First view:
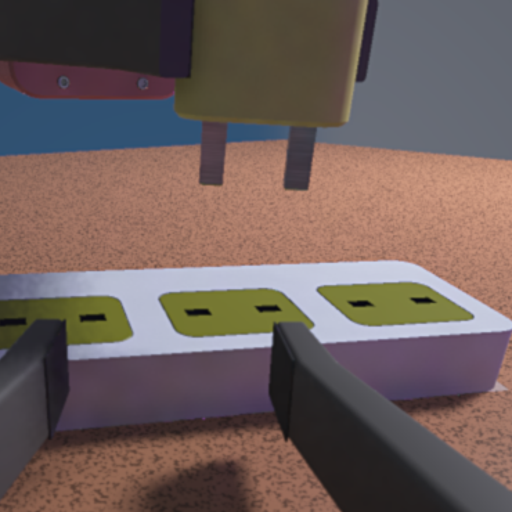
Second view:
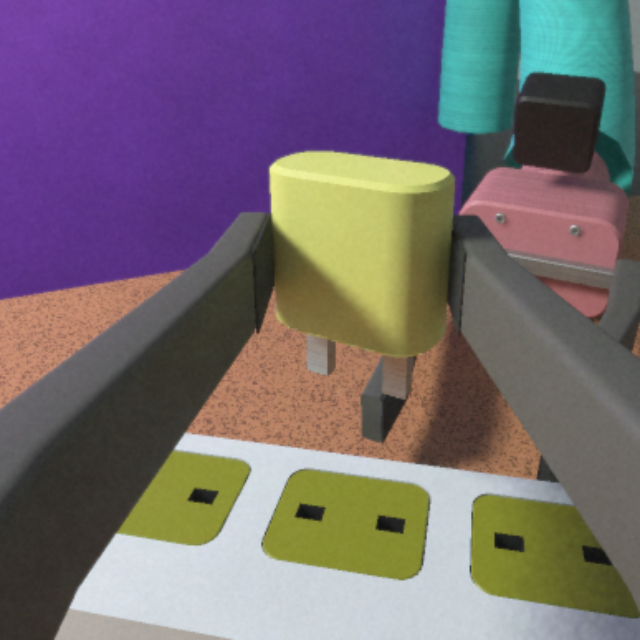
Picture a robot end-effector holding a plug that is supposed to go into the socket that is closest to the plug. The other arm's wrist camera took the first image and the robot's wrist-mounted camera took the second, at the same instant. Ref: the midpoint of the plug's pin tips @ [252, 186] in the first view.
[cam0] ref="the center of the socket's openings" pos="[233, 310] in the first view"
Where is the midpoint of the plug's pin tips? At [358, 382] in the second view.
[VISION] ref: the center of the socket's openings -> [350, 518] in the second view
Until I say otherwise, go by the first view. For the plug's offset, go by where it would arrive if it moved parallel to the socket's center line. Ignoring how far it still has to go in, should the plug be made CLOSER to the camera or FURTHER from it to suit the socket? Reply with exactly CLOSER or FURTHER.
FURTHER
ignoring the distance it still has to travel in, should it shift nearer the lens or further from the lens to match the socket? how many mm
further from the lens, 6.8 mm
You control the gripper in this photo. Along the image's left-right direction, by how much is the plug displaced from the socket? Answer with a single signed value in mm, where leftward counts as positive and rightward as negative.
-2.0 mm
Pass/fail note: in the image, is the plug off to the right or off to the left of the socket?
Off to the right
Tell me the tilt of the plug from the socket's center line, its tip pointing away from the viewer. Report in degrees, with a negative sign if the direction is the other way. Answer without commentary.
0
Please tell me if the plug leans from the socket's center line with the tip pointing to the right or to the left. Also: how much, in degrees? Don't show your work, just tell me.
0°
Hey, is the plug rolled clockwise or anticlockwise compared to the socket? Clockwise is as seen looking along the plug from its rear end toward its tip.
clockwise
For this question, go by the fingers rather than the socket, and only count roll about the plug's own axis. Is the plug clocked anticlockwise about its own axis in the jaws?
no
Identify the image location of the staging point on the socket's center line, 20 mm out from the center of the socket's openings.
[239, 245]
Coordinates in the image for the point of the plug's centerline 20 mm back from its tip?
[260, 105]
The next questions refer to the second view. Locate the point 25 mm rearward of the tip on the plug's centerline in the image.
[359, 293]
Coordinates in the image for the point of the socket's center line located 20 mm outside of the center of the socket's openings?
[350, 457]
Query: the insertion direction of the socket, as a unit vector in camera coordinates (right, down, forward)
[-0.01, 0.94, 0.35]
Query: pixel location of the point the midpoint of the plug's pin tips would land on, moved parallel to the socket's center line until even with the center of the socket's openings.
[356, 499]
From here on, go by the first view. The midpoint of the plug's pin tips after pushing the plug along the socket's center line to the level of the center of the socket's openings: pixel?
[239, 320]
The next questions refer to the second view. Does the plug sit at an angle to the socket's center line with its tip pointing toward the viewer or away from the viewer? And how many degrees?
0°
